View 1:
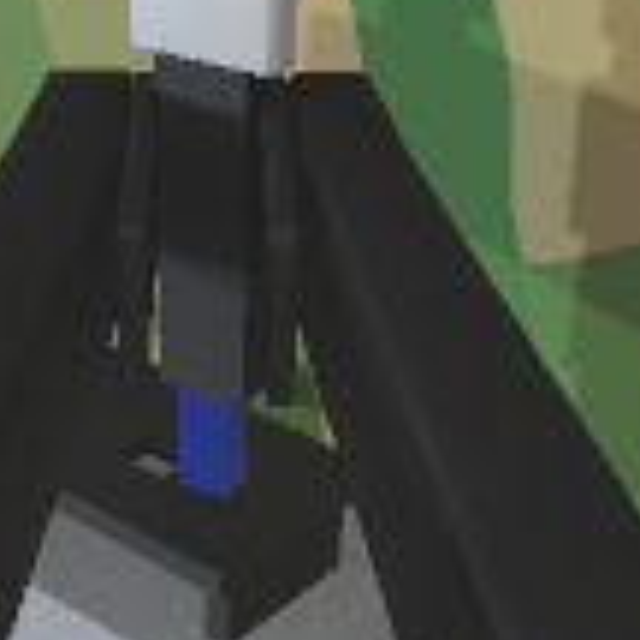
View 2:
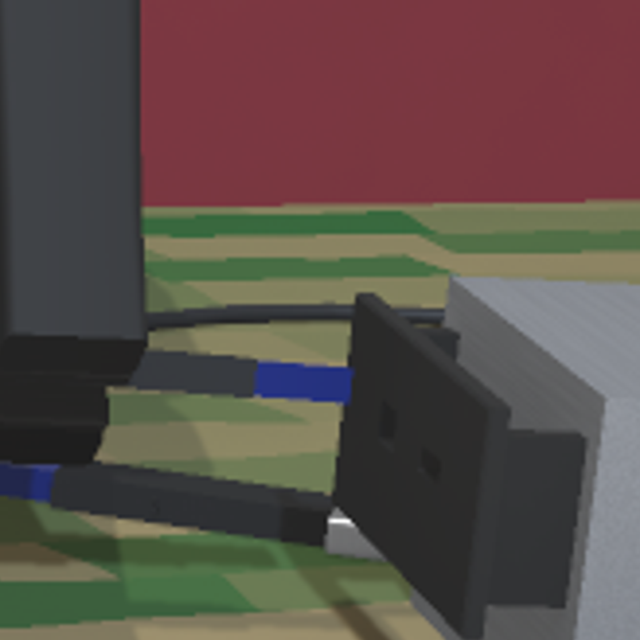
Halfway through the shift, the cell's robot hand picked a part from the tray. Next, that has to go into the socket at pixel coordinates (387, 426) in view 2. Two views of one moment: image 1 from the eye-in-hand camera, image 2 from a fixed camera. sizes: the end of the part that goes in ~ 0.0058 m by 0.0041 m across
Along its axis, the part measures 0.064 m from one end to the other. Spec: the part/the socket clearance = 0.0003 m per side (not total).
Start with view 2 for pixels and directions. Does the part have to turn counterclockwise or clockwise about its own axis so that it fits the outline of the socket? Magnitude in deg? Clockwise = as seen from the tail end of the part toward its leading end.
Unclear from this view: somewhere between 25 degrees clockwise and 4 degrees counterclockwise. I'd look again from closer, or from another side.

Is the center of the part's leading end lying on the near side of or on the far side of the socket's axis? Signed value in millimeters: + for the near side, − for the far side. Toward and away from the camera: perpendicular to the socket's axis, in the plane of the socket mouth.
-9.5

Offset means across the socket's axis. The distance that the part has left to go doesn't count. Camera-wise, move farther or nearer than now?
Nearer

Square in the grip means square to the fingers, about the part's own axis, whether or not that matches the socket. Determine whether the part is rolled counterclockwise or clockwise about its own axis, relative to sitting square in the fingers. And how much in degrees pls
Can't tell exactly from this view: somewhere between 51 degrees clockwise and 22 degrees clockwise. I'd look again from closer, or from another side.

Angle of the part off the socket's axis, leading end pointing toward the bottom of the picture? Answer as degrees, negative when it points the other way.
+2

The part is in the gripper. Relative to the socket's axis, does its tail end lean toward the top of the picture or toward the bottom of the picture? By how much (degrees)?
2 degrees up

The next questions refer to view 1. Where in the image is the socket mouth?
(154,455)

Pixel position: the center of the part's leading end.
(212,480)

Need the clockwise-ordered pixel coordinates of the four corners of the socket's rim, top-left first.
(116,453), (147,435), (191,457), (160,476)

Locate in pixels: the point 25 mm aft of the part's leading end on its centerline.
(212,267)

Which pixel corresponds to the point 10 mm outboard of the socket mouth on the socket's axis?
(153,374)

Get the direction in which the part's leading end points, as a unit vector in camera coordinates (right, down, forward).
[-0.04, 0.90, 0.44]

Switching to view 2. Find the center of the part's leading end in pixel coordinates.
(344,385)

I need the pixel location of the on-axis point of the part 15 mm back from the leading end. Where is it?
(218,375)

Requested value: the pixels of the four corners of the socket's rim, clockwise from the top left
(382,398), (397,412), (392,453), (377,439)

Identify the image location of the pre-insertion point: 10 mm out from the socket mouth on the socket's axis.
(301,422)

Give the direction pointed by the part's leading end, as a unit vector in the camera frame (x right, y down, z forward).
[0.99, 0.07, 0.13]

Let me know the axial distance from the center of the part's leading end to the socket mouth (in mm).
2.5

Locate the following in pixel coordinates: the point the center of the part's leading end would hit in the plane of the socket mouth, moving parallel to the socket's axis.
(366,386)

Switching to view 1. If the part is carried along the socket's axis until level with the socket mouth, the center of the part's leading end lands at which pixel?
(211,501)
